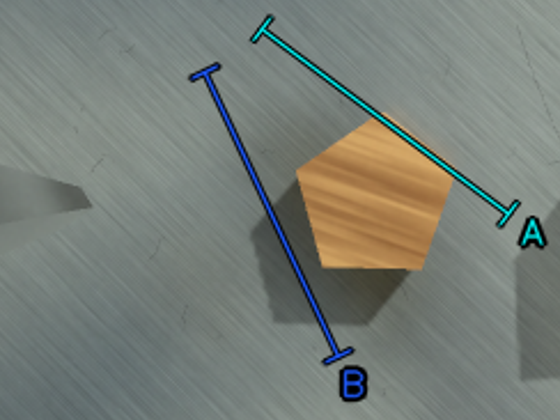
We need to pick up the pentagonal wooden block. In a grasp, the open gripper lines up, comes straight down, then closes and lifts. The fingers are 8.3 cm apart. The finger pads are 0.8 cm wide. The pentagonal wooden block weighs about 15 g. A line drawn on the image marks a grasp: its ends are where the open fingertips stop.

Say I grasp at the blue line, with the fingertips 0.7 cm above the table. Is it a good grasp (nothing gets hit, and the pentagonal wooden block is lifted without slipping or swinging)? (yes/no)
no
